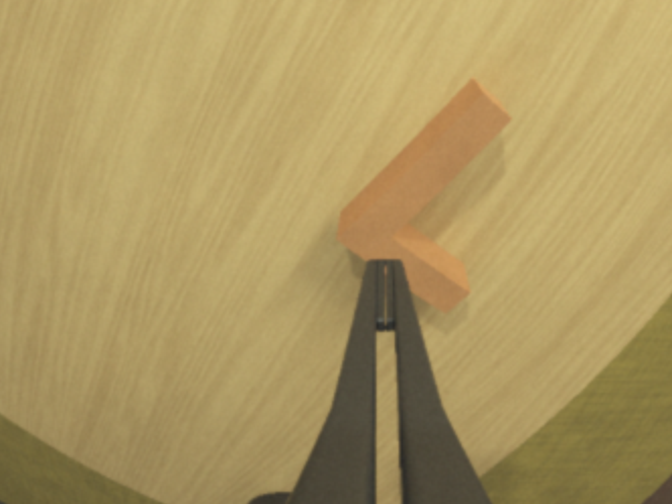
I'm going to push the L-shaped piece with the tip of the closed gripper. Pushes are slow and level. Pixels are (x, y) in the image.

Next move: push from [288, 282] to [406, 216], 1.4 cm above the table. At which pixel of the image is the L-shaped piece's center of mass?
[418, 206]

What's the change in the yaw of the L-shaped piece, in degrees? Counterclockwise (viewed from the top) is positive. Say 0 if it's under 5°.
0
